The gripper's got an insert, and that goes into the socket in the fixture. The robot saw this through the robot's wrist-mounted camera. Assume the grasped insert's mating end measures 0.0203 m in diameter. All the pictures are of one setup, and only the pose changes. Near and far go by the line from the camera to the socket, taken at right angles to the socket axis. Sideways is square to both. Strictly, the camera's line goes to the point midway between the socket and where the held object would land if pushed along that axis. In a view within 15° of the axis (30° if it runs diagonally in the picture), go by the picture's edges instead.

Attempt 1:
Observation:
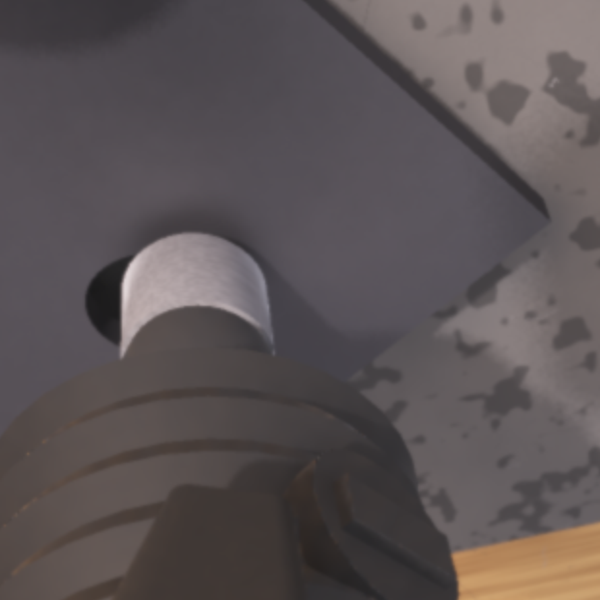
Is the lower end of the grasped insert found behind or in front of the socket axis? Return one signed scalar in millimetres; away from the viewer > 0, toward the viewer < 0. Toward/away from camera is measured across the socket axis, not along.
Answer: -6.7
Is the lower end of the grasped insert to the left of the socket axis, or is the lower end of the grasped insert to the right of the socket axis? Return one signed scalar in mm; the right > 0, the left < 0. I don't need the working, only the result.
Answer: 5.5
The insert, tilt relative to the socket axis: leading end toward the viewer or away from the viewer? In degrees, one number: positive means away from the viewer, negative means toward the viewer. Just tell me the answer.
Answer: 8
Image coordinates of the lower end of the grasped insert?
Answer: [195, 291]
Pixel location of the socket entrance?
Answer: [157, 306]

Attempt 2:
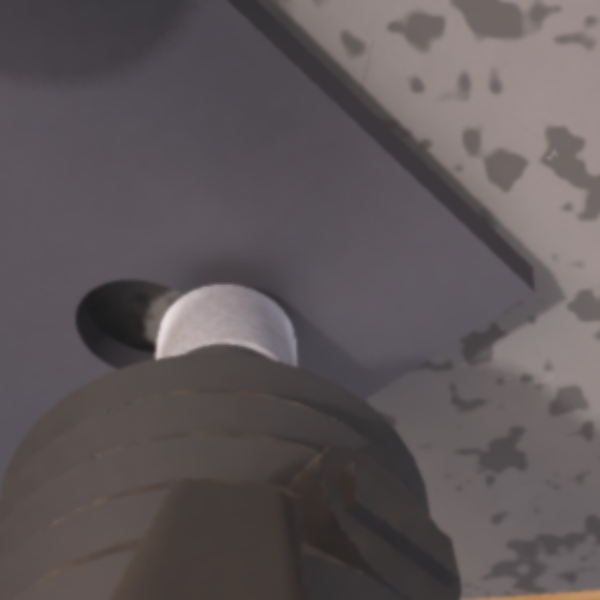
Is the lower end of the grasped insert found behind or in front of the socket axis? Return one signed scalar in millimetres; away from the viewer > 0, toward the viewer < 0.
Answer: -6.5
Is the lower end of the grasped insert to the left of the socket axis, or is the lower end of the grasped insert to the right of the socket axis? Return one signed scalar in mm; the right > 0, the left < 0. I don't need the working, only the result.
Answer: 12.4
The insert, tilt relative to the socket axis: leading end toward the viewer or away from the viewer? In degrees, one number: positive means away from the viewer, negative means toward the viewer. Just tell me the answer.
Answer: 16
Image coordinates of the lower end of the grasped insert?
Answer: [228, 342]
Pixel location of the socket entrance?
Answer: [144, 331]

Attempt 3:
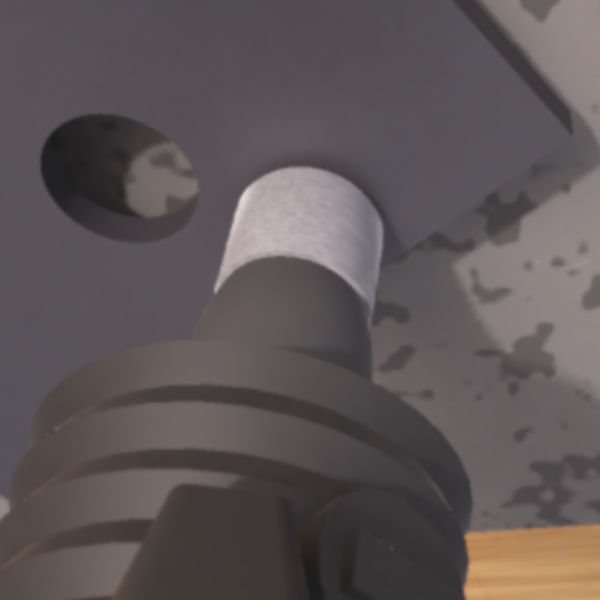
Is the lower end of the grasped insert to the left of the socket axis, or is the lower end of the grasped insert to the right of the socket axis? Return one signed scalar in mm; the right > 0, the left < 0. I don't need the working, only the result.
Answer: 25.7
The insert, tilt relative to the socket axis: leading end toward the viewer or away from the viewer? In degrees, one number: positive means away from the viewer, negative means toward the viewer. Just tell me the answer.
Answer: -2
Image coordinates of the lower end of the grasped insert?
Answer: [311, 224]
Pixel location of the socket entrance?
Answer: [120, 181]

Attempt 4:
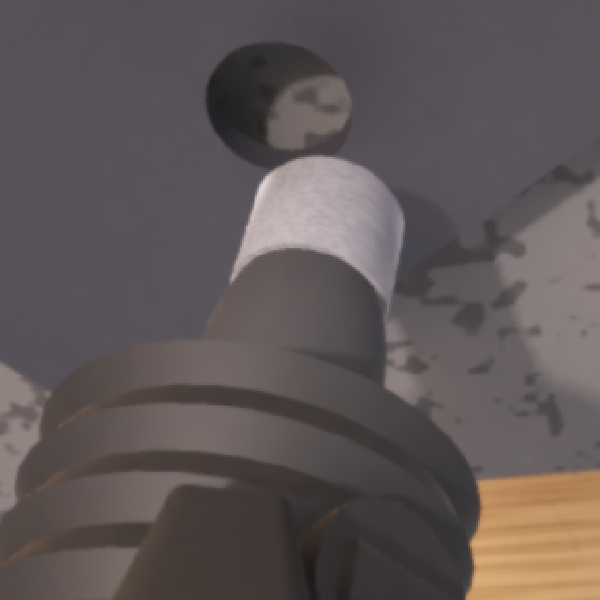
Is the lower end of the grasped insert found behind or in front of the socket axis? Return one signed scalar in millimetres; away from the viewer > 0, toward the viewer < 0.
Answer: 3.8
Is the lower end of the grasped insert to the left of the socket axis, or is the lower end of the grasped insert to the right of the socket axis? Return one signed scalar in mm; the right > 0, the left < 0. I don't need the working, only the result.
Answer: 8.8
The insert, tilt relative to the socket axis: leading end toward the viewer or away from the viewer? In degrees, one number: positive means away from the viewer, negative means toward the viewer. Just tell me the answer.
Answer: -5
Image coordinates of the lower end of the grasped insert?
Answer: [331, 214]
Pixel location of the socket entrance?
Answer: [279, 109]

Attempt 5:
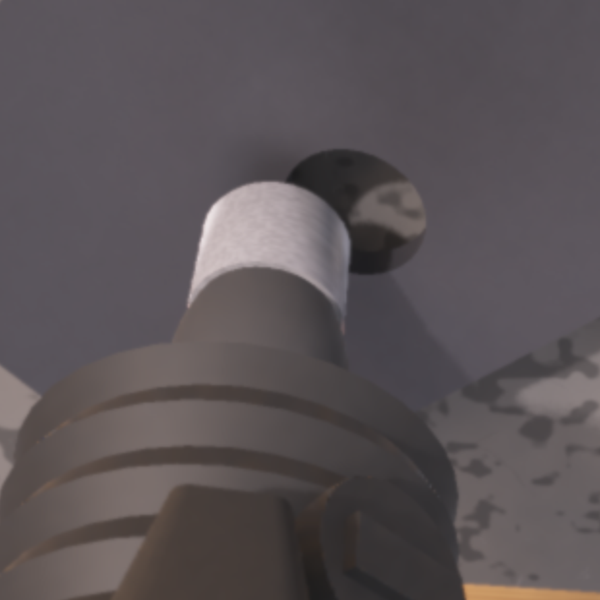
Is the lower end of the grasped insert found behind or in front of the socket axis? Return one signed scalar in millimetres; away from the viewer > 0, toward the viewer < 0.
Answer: 6.1
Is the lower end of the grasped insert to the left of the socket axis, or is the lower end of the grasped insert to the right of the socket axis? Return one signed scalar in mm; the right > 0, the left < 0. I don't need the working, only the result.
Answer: -8.3
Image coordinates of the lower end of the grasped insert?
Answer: [277, 239]
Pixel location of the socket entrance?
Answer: [353, 214]

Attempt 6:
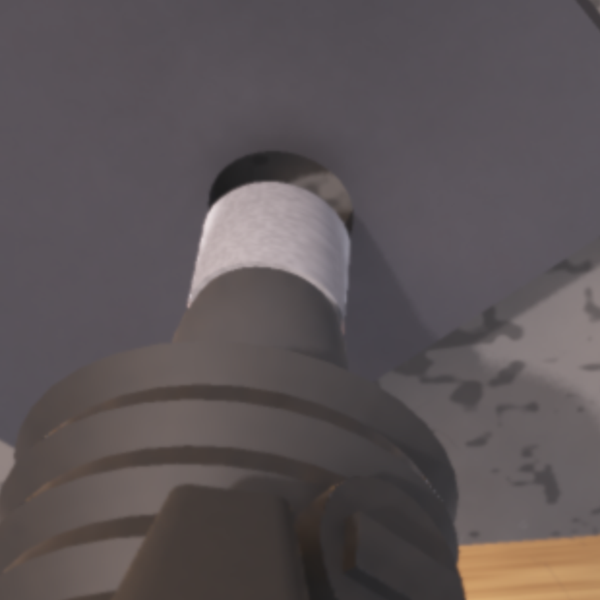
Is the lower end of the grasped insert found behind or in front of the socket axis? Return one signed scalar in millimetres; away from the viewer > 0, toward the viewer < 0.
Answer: 0.0
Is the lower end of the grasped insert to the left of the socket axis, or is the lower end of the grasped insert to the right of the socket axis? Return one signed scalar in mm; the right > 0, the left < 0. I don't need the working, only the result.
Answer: 0.0
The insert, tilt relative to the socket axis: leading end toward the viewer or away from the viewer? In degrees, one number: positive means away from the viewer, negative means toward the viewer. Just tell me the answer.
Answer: 0
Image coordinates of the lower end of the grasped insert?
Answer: [277, 239]
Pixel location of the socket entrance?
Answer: [281, 213]

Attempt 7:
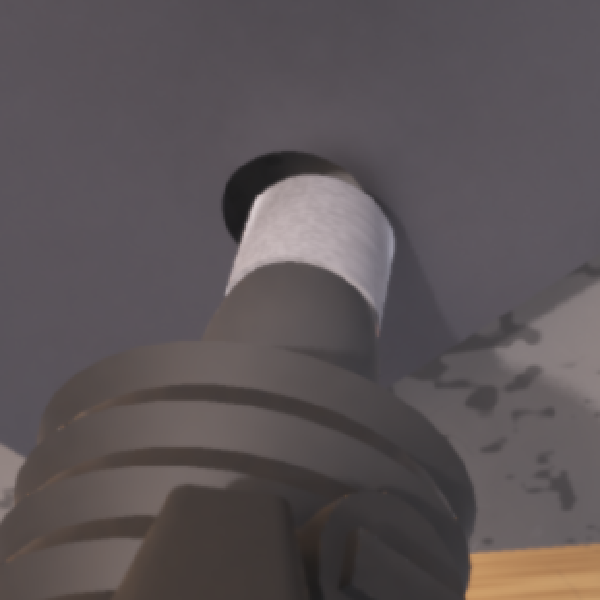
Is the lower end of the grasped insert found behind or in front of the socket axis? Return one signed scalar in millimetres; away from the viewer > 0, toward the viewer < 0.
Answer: 0.5
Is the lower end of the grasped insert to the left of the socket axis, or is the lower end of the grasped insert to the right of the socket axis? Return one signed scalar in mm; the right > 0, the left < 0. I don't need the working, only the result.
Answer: 3.8
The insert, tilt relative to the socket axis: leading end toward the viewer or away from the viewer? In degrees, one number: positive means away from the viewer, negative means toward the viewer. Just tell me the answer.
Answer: -2
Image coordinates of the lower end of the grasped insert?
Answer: [322, 232]
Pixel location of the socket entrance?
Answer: [296, 214]

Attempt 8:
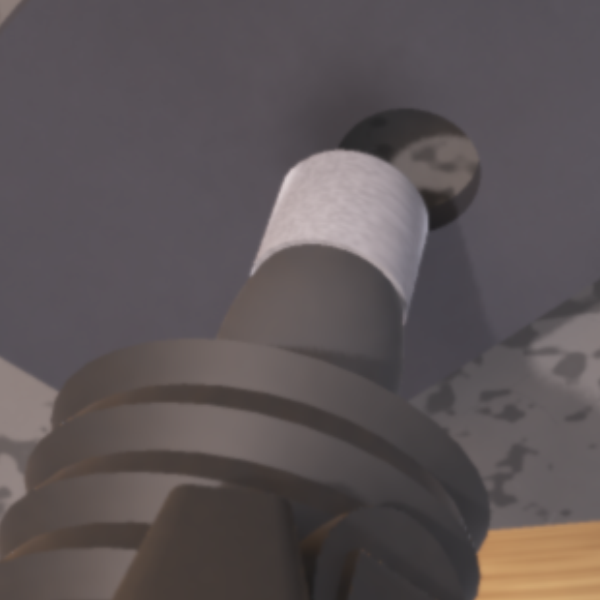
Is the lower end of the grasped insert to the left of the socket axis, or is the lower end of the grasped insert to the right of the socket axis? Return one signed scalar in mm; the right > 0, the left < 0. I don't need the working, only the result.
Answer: -6.8
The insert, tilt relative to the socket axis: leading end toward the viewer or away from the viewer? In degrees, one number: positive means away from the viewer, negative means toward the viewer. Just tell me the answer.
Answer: -6
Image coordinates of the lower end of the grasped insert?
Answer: [355, 208]
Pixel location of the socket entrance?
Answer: [407, 174]
